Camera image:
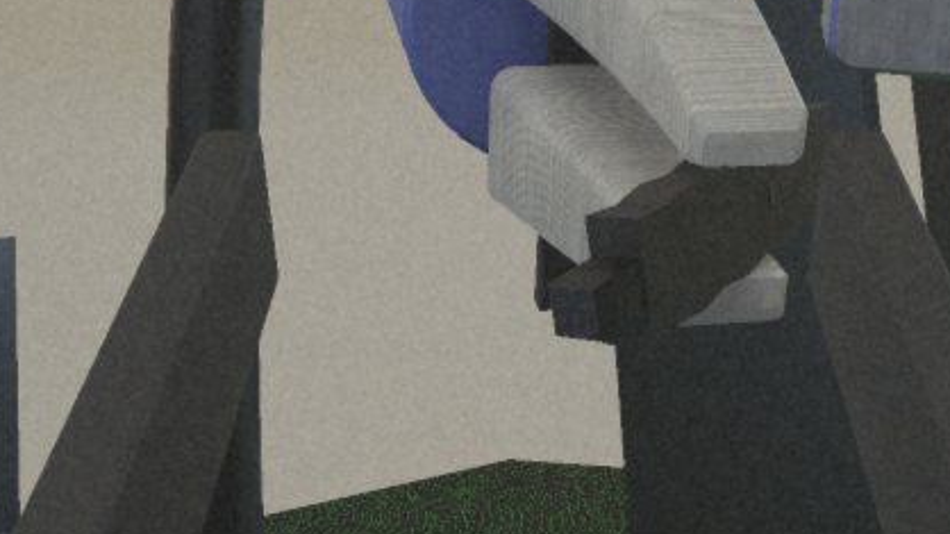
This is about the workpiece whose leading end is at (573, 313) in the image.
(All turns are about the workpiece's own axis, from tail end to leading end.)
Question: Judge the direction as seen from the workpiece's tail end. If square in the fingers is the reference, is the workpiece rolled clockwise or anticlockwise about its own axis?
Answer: Clockwise
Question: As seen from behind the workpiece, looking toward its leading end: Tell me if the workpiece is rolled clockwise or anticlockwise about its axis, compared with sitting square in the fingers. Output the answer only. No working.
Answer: Clockwise
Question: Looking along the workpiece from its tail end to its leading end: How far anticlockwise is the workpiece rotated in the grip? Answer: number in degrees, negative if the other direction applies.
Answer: -13
